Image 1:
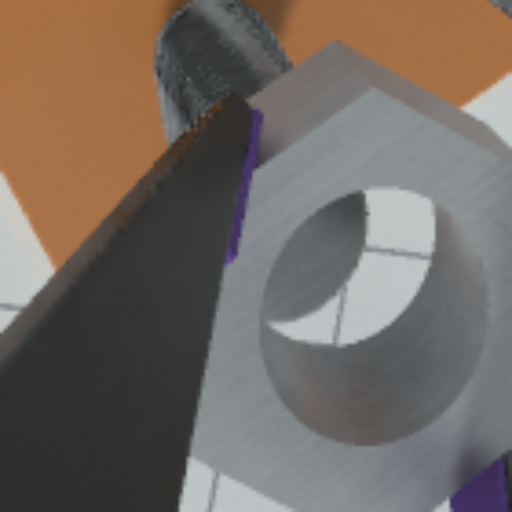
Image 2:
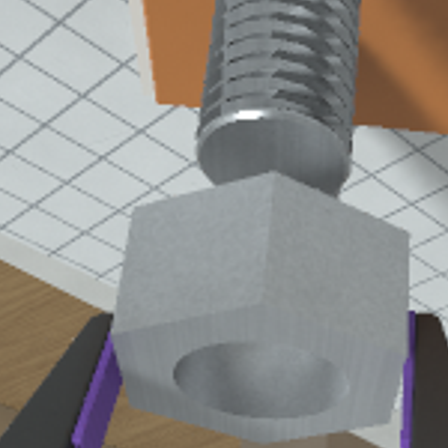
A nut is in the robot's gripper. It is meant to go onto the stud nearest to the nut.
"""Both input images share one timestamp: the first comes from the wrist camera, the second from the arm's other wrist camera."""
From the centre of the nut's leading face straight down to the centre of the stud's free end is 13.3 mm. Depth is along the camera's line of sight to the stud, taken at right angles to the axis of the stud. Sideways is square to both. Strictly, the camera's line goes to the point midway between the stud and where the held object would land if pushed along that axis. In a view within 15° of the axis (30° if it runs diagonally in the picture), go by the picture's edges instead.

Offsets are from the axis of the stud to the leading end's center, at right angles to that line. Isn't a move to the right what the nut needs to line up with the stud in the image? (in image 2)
No
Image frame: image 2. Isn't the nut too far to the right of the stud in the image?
Yes
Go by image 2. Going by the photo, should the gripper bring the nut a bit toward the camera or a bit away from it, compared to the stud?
A bit toward the camera, 6 mm.
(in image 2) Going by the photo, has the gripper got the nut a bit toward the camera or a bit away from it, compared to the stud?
A bit away from the camera, 6 mm.
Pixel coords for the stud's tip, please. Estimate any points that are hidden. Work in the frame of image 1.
(281, 228)
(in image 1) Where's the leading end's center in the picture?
(336, 234)
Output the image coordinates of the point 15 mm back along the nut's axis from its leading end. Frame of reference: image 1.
(364, 291)
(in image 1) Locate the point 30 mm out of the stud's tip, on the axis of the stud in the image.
(327, 343)
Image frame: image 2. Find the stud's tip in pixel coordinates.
(273, 165)
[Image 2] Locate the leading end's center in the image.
(273, 261)
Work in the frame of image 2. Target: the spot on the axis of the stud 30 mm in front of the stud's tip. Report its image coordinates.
(255, 339)
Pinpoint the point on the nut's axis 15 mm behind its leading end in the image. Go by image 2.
(265, 349)
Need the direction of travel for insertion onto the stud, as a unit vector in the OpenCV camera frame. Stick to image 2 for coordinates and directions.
[0.00, -0.88, 0.47]
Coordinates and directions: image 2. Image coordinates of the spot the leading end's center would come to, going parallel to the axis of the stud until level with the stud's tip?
(280, 190)
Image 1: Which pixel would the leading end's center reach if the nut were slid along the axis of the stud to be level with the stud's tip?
(315, 193)
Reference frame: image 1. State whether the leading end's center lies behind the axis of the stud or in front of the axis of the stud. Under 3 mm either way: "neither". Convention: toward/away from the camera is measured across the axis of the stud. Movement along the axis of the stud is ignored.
neither
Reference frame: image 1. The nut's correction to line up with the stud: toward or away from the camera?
Away
